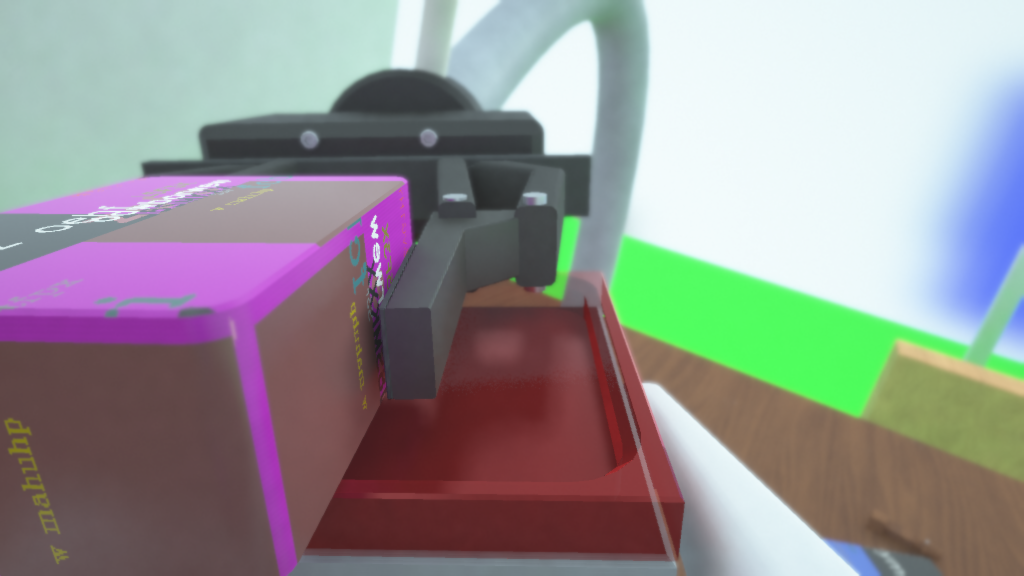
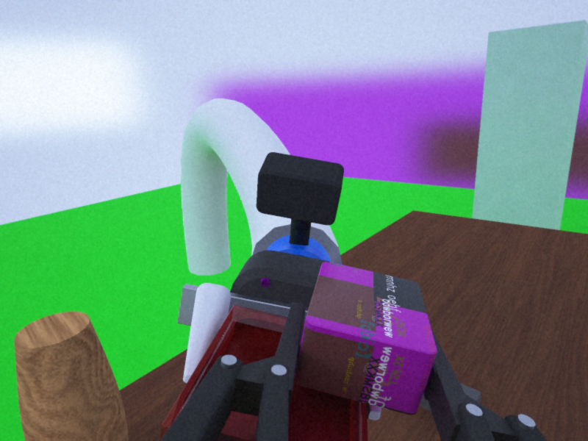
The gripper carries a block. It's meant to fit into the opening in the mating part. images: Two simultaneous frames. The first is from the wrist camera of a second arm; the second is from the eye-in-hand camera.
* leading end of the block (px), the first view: [209, 408]
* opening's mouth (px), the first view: [438, 342]
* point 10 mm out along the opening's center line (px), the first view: [435, 283]
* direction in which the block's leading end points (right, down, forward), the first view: [0.01, 0.94, 0.35]
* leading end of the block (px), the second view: [356, 353]
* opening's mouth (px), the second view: [284, 369]
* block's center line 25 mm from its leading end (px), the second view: [370, 299]
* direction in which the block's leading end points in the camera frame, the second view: [-0.17, 0.94, 0.31]
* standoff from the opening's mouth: 0 mm
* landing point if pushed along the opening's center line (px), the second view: [356, 353]
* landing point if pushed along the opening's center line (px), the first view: [209, 409]
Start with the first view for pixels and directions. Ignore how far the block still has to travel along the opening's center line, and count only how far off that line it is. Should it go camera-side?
No.
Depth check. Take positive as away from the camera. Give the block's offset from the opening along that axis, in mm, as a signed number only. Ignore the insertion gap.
-9
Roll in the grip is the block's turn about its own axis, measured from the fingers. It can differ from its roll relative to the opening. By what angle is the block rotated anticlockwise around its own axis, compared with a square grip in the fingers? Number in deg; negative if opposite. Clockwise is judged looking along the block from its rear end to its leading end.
-5
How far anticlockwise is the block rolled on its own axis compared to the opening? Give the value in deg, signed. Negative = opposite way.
-2
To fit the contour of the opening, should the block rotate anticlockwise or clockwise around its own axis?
anticlockwise
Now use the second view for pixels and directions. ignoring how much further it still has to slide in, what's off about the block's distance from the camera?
it's too far
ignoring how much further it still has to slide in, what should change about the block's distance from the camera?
make it closer
